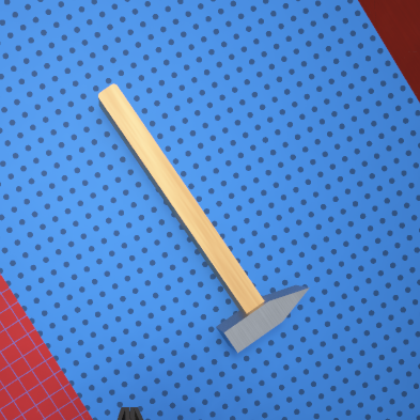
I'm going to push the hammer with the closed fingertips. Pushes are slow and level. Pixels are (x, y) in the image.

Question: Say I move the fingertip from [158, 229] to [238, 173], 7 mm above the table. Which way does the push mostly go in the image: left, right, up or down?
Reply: right

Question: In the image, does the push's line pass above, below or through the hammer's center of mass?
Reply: Above it

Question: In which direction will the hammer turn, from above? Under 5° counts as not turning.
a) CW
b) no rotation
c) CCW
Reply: a
